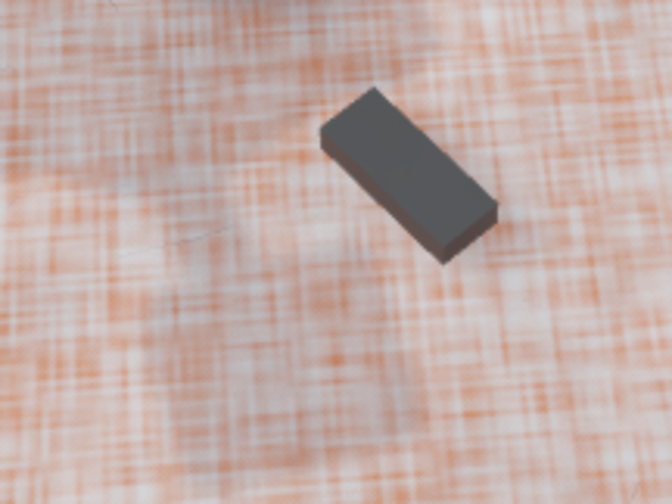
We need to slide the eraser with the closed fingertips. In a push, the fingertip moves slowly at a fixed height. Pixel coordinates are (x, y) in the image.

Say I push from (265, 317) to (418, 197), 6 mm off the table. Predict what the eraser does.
It slides, and turns counterclockwise by about 30° (seen from above).
